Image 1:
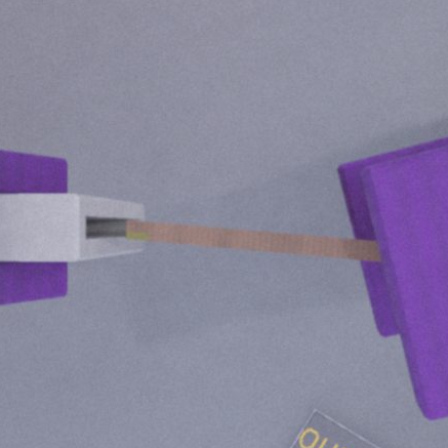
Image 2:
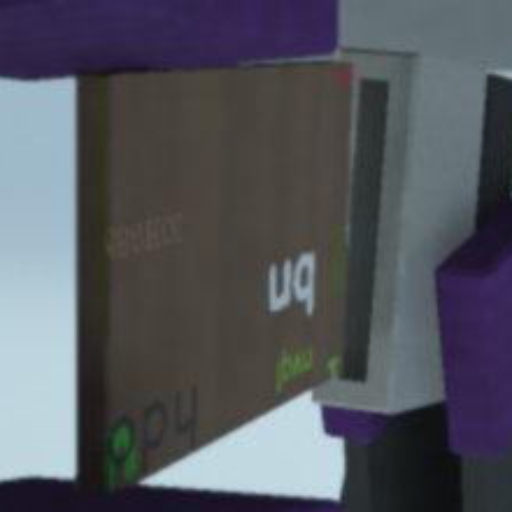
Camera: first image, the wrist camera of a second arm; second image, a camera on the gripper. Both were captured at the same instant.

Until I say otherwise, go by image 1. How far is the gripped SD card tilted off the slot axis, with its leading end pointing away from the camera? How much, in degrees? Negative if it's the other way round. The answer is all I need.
7
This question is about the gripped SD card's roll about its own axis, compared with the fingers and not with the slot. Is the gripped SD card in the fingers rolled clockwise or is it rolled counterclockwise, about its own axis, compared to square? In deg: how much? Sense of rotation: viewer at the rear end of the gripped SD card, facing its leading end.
7° clockwise
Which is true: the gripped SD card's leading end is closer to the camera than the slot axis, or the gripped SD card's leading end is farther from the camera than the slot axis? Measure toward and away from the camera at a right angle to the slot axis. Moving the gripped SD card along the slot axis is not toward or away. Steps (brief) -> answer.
Image 1: leading end at [161, 231], slot at [117, 227]
Image 2: leading end at [335, 219], slot at [363, 230]
Let g be the gap along the axis, d the offset away from image 1's camera, and s the offset downward in image 1
s ≈ 0.5 mm
In image 1 it looks 5.6 mm out along the axis: 0.96 g + 0.28 d = 5.6
In image 2 it looks -0.8 mm across the axis (down is positive): -1.0 d + 0.09 s = -0.8
Solving: g = 5.6 mm, d = 0.8 mm
Answer: farther
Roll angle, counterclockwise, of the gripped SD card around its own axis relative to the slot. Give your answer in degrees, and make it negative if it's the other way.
-1
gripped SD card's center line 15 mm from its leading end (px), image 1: [275, 241]
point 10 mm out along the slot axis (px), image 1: [194, 227]
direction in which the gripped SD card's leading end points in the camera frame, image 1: [-0.98, -0.08, 0.20]
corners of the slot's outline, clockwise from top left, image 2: [360, 77], [389, 79], [366, 382], [337, 379]
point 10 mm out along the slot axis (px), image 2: [299, 230]
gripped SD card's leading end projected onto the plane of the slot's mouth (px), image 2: [369, 220]
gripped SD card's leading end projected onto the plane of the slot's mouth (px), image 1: [119, 231]
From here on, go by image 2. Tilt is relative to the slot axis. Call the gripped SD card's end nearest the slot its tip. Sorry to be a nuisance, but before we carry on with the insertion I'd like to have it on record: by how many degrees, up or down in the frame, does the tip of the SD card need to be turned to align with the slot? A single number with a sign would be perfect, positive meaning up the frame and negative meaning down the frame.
-8°
